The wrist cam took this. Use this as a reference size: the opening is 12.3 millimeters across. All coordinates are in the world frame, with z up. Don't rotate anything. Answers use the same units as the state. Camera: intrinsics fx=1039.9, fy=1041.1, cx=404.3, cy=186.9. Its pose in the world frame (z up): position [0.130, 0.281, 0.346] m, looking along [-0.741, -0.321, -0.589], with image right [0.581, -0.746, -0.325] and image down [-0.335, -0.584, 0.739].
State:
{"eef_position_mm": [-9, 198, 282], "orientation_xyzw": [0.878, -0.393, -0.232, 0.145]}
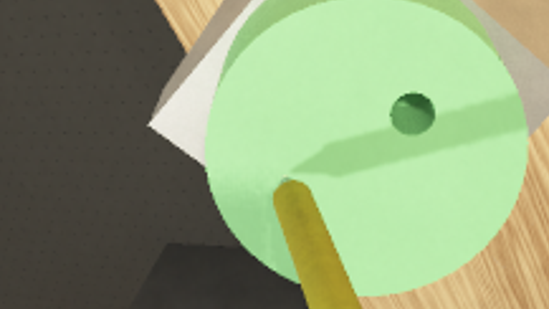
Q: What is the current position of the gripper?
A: [-9, 198, 282]

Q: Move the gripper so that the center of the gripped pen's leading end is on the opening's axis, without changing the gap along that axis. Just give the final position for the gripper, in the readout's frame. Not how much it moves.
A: [20, 183, 261]
